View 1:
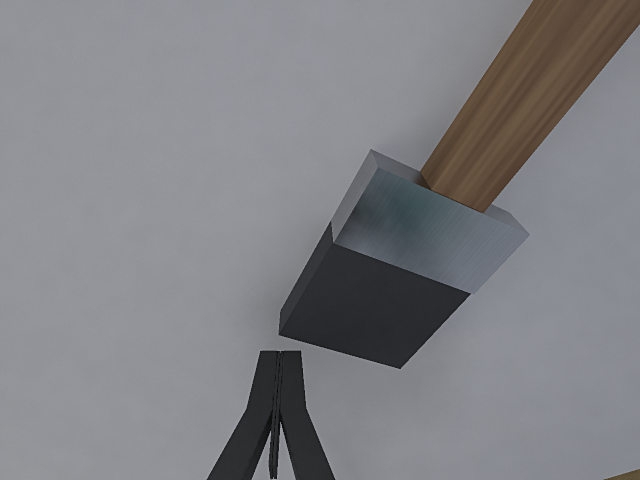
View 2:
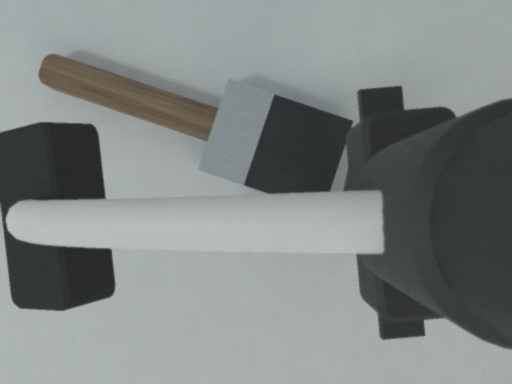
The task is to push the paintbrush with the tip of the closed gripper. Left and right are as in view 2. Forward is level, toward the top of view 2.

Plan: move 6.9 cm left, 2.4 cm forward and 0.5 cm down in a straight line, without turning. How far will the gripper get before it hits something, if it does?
About 0.6 cm
